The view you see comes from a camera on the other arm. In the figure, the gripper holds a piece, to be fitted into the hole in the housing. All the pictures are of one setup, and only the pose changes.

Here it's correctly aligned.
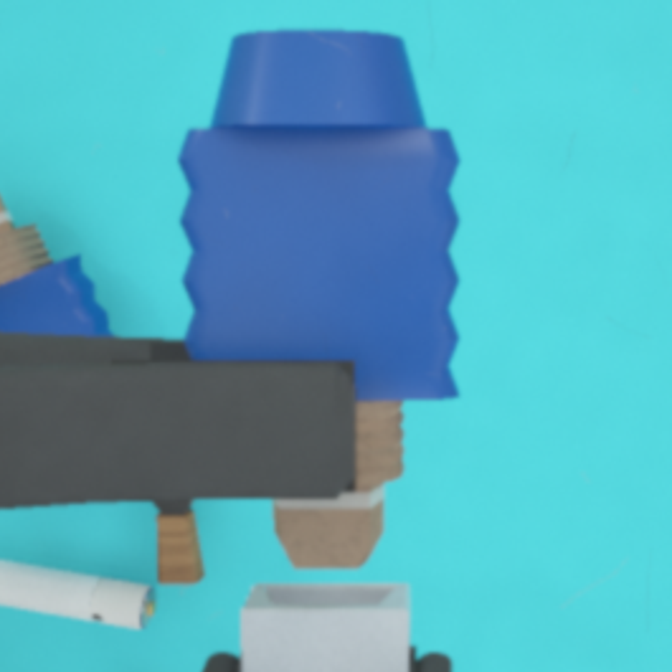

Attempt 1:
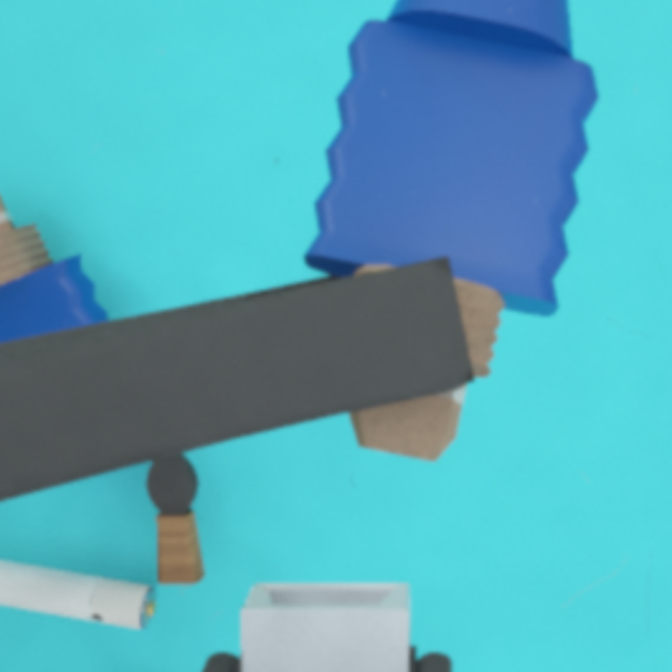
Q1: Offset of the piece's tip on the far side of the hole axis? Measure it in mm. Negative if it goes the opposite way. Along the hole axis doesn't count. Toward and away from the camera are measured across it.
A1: 3
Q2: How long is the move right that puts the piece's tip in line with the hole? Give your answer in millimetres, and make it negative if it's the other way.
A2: -9
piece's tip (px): [396, 454]
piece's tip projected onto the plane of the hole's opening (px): [397, 586]
